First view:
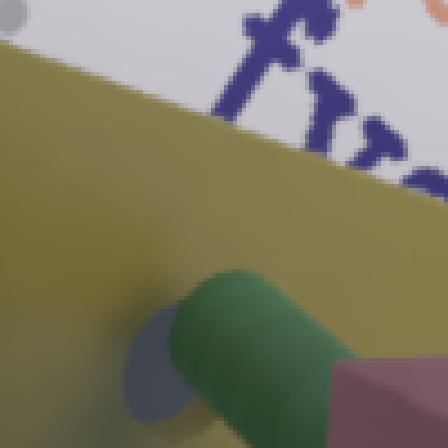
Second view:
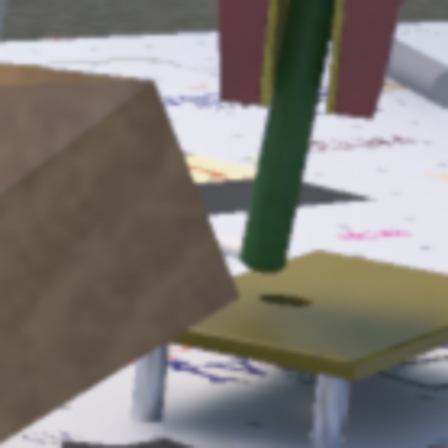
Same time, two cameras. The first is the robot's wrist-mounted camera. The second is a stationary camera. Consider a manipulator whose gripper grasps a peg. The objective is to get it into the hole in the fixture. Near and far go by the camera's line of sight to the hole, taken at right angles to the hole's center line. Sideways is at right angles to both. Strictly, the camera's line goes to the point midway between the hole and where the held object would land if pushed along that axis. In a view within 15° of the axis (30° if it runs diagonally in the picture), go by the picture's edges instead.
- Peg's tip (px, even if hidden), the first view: [222, 327]
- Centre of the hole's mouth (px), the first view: [184, 369]
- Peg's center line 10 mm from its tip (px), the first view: [303, 402]
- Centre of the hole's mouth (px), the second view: [285, 300]
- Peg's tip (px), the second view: [261, 266]
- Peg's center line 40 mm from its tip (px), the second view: [308, 30]
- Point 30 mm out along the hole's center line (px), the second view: [304, 117]
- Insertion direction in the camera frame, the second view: [-0.10, 0.99, 0.13]
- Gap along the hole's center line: 5.1 mm
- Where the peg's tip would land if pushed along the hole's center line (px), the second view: [257, 298]
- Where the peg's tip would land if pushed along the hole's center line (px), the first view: [176, 301]
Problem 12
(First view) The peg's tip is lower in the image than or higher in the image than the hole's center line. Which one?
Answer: Higher
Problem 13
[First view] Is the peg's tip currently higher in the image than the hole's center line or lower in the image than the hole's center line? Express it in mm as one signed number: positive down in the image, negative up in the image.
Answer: -3.3
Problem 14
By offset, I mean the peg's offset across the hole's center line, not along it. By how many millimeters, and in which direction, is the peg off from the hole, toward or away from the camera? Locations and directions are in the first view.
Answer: 2.9 mm toward the camera
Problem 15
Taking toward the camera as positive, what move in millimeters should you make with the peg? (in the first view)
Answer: -2.9 mm
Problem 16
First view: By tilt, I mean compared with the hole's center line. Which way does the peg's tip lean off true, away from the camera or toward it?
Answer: Away
